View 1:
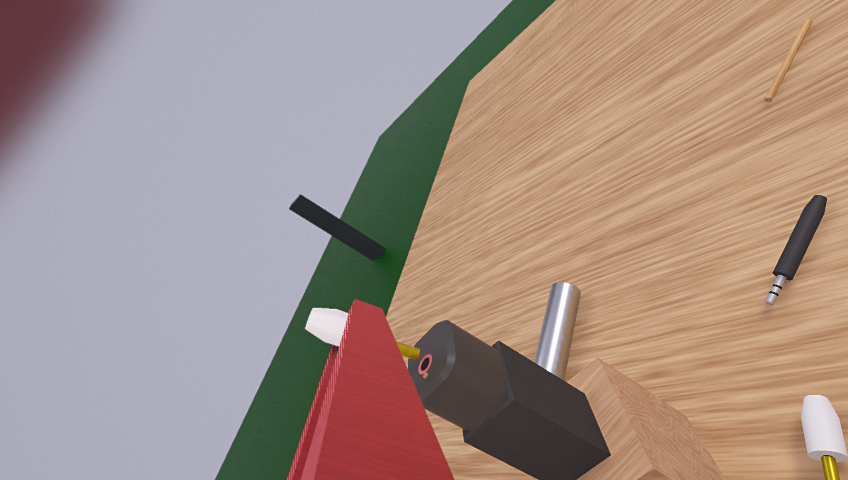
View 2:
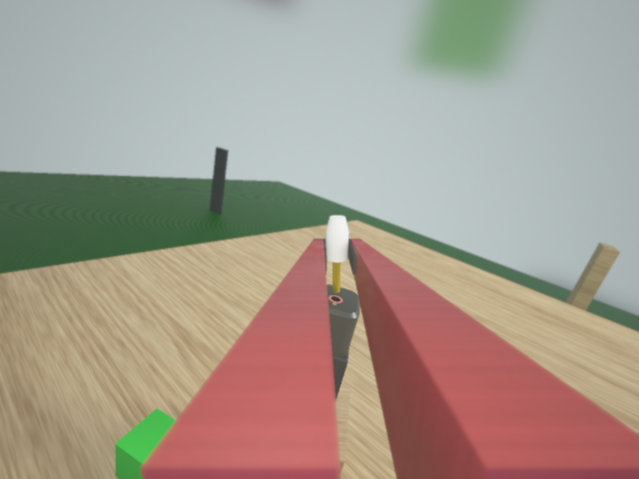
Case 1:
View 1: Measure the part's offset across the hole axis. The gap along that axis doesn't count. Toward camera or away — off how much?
3.3 mm away from the camera.
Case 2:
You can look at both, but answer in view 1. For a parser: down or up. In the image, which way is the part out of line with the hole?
up
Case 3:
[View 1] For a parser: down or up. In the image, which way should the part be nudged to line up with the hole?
down
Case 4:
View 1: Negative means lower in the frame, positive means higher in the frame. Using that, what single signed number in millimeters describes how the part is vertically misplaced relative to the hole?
+1.6 mm
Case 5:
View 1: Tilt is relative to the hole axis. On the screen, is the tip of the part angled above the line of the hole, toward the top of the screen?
Yes
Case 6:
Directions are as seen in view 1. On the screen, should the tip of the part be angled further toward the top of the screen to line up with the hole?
No
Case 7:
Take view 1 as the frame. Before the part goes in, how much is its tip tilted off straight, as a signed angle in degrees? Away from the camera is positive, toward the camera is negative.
-8°
